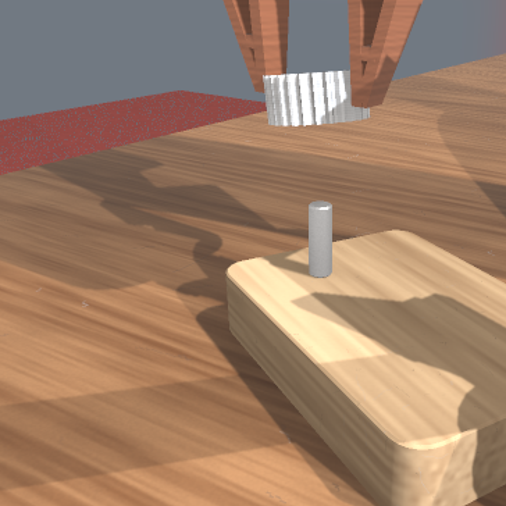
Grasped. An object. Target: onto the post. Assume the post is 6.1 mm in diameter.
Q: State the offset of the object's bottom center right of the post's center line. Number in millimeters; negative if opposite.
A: -0.1
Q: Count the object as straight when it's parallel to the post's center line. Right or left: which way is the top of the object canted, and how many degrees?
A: Left, 5 degrees
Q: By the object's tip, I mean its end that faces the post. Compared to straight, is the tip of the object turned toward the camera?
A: Yes
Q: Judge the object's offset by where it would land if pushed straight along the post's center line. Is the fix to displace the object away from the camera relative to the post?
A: No
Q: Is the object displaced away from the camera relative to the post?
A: Yes
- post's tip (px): [320, 204]
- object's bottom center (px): [319, 120]
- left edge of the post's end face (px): [310, 204]
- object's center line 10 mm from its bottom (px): [316, 80]
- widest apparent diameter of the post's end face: 20 px
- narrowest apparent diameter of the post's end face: 6 px
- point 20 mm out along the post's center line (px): [320, 125]
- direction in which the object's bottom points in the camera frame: [0.06, 0.95, 0.30]
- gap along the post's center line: 18.7 mm
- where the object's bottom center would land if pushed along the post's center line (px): [320, 189]
